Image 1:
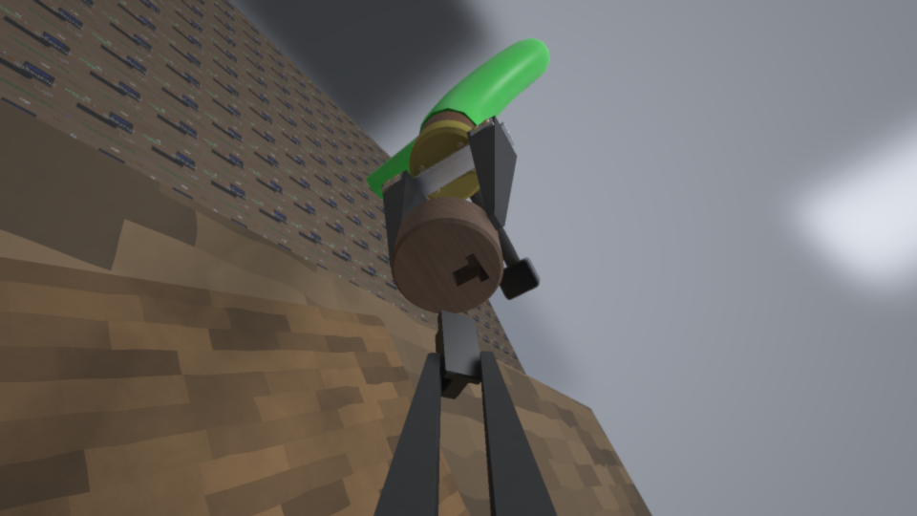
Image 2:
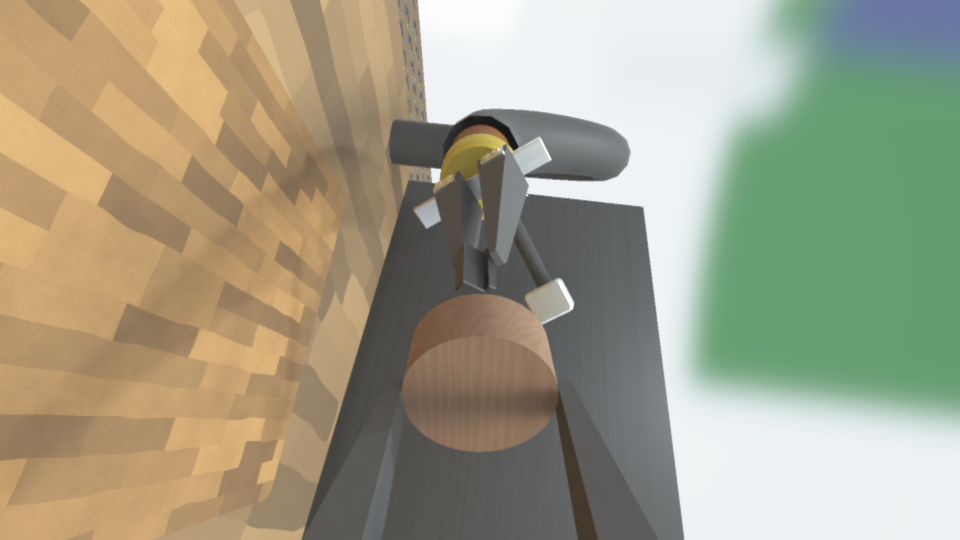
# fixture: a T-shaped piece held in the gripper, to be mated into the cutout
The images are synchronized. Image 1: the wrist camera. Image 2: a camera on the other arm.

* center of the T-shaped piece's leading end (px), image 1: [450, 325]
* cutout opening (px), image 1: [467, 273]
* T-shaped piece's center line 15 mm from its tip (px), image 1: [452, 355]
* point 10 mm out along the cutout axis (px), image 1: [467, 285]
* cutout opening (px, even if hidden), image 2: [498, 336]
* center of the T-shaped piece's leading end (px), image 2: [473, 292]
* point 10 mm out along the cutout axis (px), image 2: [497, 321]
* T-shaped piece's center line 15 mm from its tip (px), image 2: [473, 271]
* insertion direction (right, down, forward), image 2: [0.00, 0.48, -0.88]
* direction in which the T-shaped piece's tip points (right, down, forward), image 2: [0.01, 0.62, -0.78]
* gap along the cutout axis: 29 mm
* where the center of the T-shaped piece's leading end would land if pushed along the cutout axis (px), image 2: [472, 333]
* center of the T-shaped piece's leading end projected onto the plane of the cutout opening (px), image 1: [450, 285]

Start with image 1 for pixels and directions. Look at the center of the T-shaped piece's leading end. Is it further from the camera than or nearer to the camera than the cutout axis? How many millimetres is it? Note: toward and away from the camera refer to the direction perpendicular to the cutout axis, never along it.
6 mm further

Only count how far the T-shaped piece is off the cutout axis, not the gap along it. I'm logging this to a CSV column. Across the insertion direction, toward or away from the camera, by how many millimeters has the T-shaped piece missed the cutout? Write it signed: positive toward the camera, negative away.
-6

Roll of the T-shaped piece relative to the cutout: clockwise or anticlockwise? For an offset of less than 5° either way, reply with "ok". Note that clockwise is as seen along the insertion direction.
anticlockwise

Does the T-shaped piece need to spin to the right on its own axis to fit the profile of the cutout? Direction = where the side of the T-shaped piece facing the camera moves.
yes

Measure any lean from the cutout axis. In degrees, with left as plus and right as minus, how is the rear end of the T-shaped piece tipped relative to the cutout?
-4°

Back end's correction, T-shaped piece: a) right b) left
b

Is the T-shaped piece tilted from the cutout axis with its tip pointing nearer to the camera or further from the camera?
nearer

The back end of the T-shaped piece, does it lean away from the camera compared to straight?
Yes
